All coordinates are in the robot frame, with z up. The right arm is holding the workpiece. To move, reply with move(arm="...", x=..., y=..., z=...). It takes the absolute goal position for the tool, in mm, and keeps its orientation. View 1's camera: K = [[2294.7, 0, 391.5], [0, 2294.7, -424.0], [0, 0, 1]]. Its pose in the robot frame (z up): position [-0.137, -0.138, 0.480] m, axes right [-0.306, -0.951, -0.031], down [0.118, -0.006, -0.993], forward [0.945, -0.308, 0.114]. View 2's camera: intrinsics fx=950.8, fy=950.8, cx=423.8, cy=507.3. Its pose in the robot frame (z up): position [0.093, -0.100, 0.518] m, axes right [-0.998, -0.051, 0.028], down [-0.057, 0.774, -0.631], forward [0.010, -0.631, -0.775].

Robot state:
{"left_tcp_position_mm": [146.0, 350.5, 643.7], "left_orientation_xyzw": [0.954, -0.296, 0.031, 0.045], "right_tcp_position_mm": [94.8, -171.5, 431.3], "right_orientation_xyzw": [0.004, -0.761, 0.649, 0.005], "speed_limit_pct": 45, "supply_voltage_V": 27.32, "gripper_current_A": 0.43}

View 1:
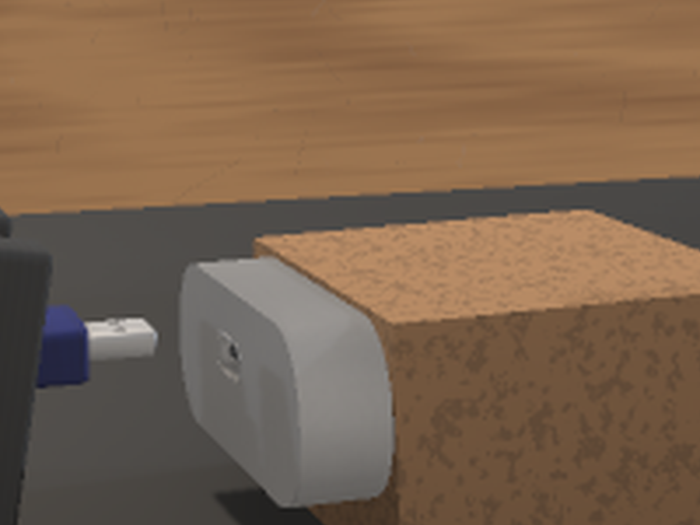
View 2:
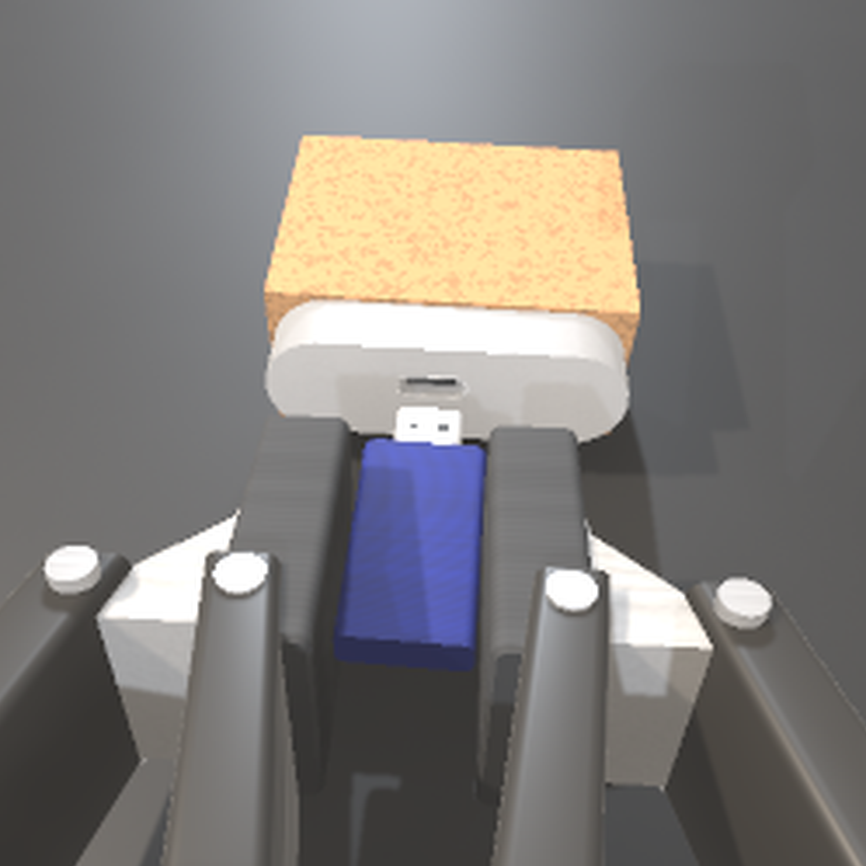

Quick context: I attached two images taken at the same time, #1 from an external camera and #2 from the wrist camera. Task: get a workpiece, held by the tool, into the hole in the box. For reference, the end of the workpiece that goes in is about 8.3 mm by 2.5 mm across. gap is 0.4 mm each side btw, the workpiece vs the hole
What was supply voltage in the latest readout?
27.32 V
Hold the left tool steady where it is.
move(arm="left", x=146.0, y=350.5, z=643.7)
